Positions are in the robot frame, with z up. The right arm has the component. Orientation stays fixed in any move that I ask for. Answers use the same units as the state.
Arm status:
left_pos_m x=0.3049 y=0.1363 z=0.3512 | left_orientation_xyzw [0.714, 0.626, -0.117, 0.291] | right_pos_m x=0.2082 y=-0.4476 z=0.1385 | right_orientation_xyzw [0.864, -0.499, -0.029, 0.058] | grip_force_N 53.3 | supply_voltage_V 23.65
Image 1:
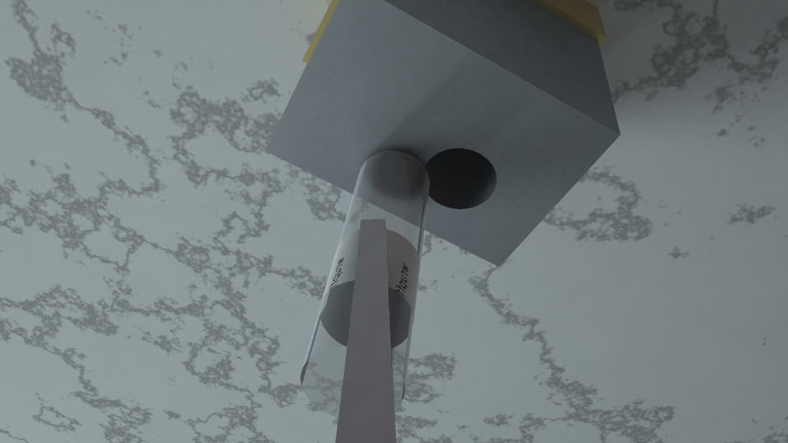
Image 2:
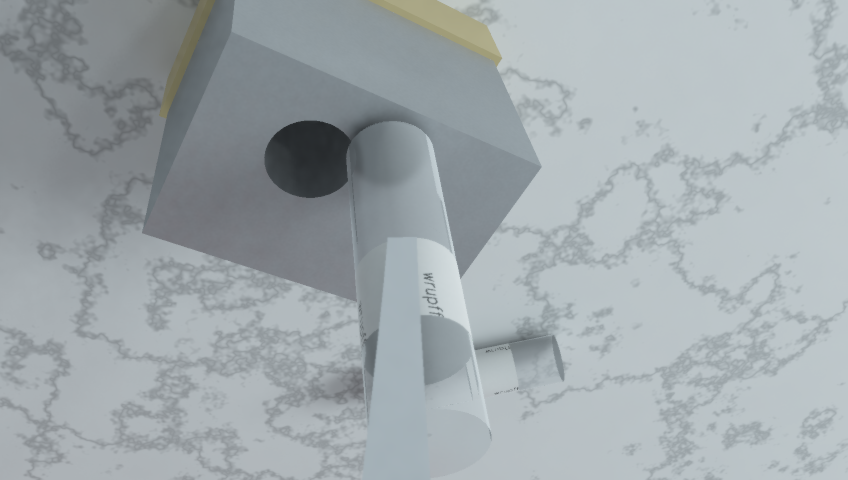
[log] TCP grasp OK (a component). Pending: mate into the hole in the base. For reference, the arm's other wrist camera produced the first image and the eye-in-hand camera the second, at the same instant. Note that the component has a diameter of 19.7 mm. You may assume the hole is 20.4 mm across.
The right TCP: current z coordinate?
0.1385
